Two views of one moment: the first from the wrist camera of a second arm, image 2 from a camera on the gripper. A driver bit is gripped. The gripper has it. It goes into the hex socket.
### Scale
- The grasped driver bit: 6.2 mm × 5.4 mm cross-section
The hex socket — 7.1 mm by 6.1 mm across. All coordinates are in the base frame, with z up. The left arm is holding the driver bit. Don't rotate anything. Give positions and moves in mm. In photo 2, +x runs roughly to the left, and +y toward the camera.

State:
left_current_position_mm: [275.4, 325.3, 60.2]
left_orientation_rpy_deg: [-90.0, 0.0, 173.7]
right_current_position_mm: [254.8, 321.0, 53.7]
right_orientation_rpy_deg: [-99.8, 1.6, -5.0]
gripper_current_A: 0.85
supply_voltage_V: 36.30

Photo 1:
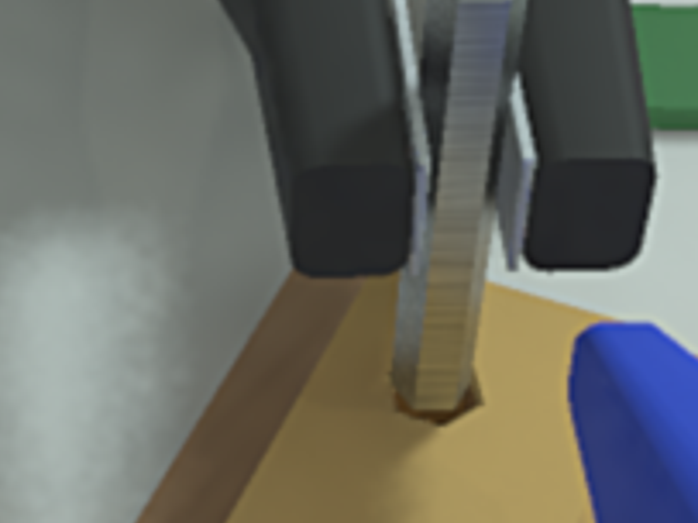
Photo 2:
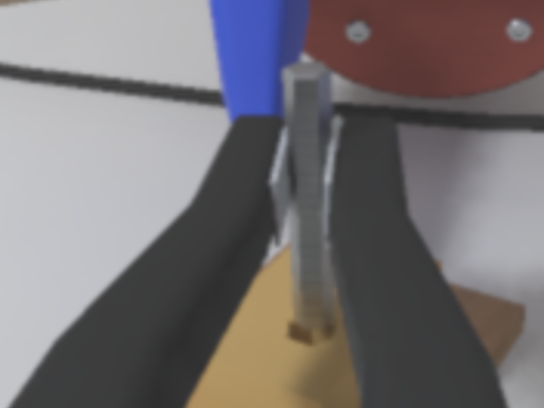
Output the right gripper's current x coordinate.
254.8
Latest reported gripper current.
0.85 A
